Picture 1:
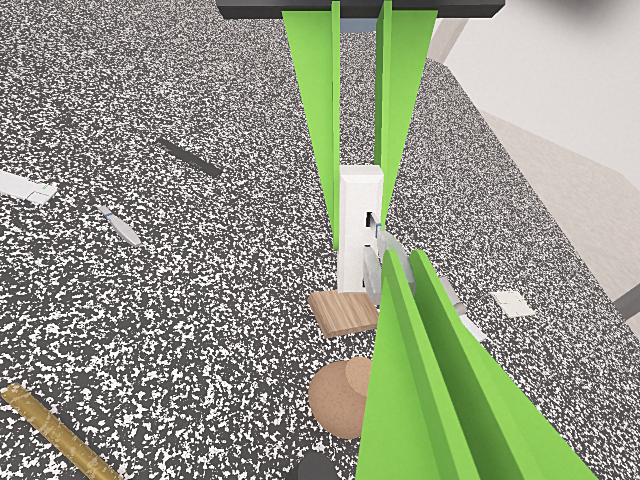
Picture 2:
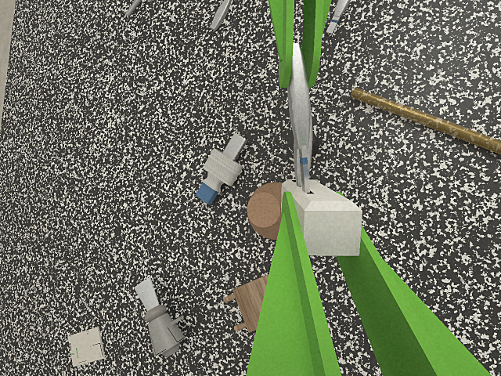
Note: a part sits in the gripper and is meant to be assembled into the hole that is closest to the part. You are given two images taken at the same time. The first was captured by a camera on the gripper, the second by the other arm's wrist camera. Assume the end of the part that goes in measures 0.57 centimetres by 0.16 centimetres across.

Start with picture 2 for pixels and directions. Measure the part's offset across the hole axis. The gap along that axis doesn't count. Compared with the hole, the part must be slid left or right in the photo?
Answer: Right
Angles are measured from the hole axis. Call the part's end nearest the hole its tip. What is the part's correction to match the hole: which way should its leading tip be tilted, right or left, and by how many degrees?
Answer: Left, 7 degrees
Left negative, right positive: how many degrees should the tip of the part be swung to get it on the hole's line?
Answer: -7°
